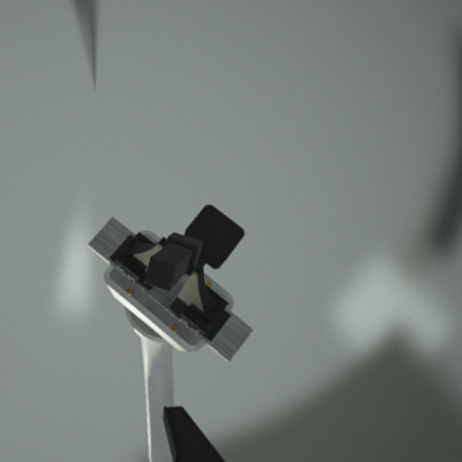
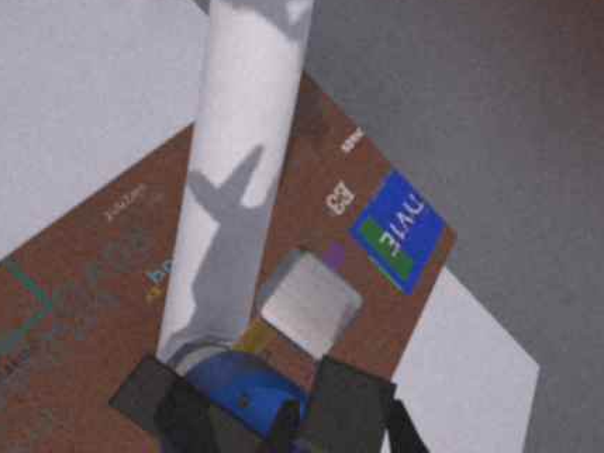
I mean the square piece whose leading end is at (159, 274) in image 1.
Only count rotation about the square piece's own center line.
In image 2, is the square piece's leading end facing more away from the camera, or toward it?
away
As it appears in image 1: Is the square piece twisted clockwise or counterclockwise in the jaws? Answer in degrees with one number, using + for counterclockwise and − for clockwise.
20
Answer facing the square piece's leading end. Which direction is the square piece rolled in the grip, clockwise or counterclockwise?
counterclockwise
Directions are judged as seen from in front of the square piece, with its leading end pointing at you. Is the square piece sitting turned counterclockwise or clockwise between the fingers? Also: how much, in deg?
counterclockwise, 20°
